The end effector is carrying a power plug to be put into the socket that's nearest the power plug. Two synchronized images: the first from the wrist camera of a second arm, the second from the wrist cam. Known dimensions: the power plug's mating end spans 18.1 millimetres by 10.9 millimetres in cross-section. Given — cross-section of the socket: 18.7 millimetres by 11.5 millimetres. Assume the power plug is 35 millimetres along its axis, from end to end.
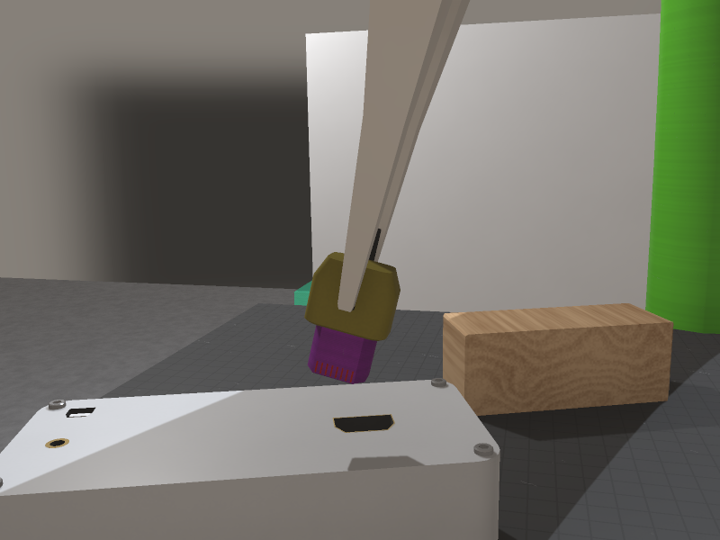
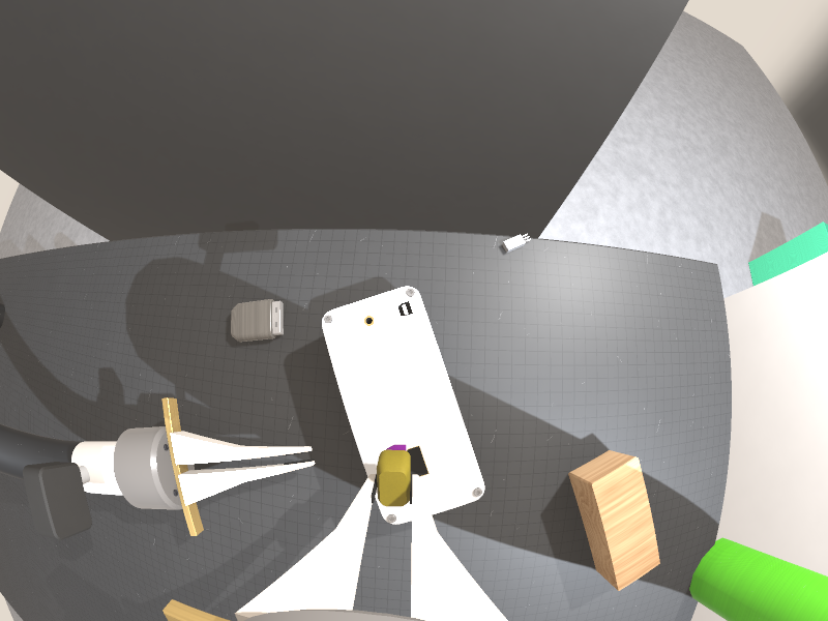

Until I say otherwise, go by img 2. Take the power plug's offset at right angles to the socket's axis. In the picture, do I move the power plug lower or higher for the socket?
Move it lower in the picture.

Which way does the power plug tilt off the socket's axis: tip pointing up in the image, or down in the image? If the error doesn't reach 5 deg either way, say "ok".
up

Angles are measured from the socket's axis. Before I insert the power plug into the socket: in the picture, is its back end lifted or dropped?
Dropped

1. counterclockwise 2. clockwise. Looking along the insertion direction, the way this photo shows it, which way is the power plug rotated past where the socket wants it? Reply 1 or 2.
2

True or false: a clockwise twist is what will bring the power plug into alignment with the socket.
False
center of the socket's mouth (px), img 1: (364, 423)
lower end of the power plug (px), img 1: (336, 372)
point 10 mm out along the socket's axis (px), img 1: (363, 393)
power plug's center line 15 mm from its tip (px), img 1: (347, 326)
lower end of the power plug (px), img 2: (396, 459)
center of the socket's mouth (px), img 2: (414, 462)
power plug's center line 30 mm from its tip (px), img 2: (393, 484)
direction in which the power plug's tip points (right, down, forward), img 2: [0.00, 0.00, 1.00]
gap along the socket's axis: 20.0 mm
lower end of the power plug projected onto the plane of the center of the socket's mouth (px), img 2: (398, 452)
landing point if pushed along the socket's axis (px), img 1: (338, 435)
